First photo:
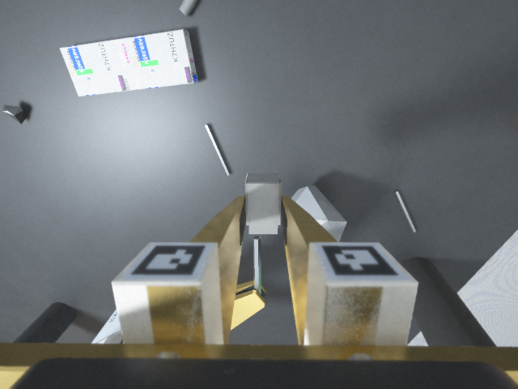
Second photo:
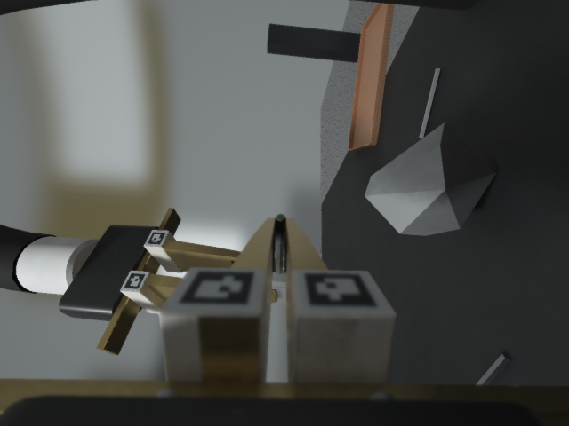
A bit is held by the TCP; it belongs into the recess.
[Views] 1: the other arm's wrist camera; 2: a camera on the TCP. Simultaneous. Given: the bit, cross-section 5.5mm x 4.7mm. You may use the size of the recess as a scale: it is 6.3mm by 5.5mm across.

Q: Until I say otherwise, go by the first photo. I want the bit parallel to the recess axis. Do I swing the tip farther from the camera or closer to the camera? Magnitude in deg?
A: 2° farther
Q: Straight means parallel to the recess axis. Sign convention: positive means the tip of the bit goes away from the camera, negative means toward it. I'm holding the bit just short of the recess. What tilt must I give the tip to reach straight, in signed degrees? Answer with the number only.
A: 2
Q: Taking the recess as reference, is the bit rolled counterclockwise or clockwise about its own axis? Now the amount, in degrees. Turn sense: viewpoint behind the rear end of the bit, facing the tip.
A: Can't tell exactly from this view: probably between 11° clockwise and 22° counterclockwise. I'd look again from closer, or from another side.
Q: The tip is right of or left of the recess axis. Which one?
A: Left
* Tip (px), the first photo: (256, 237)
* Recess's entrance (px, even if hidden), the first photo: (263, 227)
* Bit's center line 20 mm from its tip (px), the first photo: (257, 260)
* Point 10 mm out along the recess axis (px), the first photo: (263, 240)
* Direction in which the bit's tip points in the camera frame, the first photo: [-0.01, -0.92, -0.39]
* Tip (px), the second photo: (279, 271)
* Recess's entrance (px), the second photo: (280, 270)
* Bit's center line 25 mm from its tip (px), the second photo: (279, 254)
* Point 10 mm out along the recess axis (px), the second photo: (280, 264)
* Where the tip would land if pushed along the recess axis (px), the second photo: (279, 276)
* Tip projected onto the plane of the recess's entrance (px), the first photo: (256, 228)
